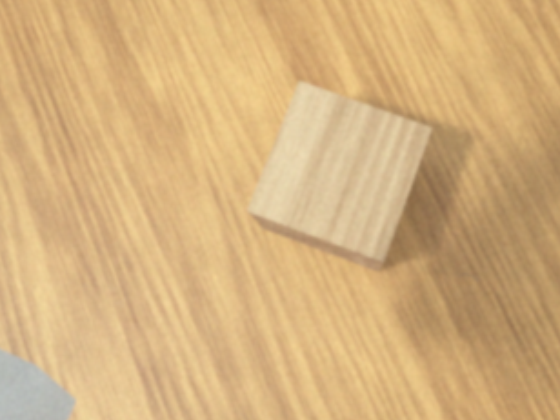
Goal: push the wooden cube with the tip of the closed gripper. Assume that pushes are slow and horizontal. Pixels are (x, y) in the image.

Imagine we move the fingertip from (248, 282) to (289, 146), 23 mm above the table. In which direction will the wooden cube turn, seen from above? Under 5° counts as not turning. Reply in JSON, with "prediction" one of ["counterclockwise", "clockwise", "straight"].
{"prediction": "clockwise"}
